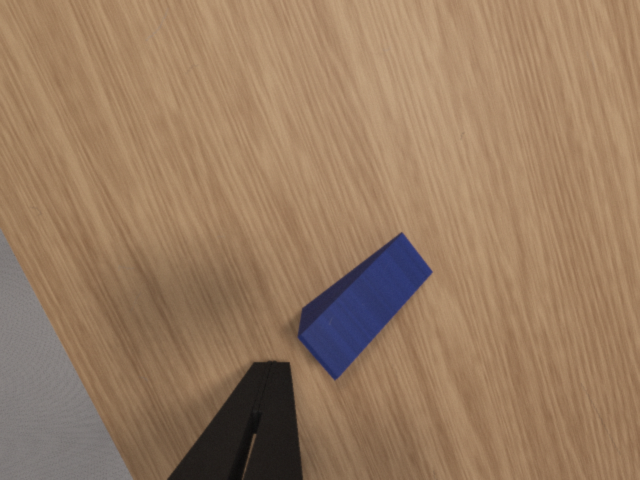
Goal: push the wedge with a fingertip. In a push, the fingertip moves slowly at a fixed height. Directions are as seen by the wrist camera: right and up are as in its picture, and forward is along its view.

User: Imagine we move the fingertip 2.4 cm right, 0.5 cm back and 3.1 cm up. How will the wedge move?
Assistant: It slides, and turns clockwise by about 10° (seen from above).
